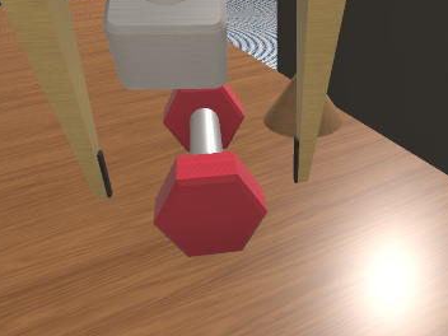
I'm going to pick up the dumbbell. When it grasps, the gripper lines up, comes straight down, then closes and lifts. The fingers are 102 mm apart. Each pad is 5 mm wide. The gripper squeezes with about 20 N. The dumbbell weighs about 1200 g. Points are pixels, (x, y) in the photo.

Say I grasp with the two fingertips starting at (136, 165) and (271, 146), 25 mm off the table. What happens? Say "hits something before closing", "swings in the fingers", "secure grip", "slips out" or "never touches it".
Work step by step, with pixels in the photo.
Way in: clear.
The fingers overlap it by 17 mm from their tips.
Width at the pads: 24 mm
Once gripped, the pads press on it about 5° from head-on.
Weight: about 1200 g
Center of mass: (206, 151), 2 mm horizontally from the middle of where it's gripped
The pads can hold that.
Answer: secure grip
